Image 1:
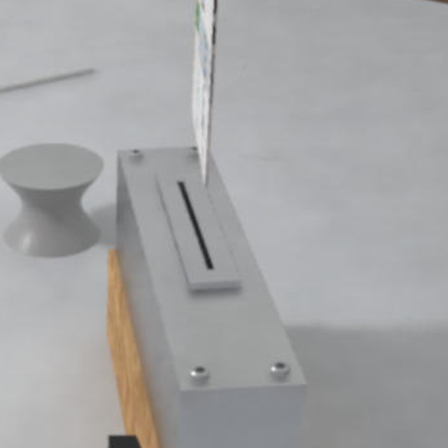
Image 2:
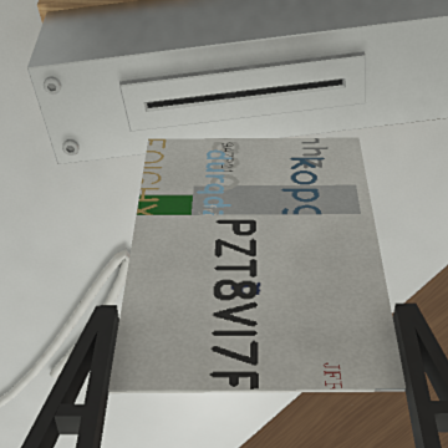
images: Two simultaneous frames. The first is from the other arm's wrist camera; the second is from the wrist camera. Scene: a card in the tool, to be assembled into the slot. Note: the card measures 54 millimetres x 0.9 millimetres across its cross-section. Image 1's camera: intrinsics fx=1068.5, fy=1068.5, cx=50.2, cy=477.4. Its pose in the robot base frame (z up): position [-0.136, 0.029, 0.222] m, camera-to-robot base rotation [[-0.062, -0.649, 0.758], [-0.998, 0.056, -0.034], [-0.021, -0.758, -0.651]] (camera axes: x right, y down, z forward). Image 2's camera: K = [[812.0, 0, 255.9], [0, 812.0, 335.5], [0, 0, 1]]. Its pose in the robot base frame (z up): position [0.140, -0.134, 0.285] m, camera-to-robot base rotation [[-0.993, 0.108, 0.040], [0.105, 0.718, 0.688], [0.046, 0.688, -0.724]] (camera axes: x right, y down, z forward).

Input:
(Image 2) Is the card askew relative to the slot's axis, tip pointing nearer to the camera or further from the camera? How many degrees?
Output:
1° nearer

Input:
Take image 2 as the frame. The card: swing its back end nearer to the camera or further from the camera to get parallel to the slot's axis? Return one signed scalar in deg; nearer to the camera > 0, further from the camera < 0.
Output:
+1

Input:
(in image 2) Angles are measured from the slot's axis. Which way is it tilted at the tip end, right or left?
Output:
right

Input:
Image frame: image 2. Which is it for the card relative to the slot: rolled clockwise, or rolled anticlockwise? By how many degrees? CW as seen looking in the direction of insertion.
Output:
6° clockwise

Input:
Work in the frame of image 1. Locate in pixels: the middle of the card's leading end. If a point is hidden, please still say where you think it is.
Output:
[199, 146]

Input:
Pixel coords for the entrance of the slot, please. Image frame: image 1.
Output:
[195, 221]

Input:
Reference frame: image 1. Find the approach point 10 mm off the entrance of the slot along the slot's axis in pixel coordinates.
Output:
[197, 188]

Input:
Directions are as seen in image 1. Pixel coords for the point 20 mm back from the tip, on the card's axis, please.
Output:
[202, 72]

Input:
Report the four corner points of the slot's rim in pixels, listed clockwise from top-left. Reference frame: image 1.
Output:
[178, 180], [183, 180], [214, 266], [208, 267]

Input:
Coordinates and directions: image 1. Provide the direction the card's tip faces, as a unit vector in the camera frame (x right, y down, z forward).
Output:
[0.04, 0.78, 0.62]

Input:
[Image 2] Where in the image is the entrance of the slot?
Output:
[244, 95]

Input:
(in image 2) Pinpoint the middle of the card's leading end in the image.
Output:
[253, 139]

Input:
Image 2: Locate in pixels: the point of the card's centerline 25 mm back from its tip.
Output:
[254, 196]

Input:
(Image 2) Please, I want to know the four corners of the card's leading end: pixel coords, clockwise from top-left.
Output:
[153, 138], [353, 137], [353, 140], [154, 141]

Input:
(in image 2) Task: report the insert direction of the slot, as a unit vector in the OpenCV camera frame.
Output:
[-0.05, -0.69, 0.72]

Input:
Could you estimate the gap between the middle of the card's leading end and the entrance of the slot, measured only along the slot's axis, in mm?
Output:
23

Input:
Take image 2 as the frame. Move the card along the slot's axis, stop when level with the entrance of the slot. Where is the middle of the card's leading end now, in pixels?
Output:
[250, 96]

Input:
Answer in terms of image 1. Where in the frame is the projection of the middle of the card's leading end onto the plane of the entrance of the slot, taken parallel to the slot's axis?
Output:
[193, 223]

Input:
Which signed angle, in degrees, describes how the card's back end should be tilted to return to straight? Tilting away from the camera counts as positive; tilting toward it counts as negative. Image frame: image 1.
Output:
-2°
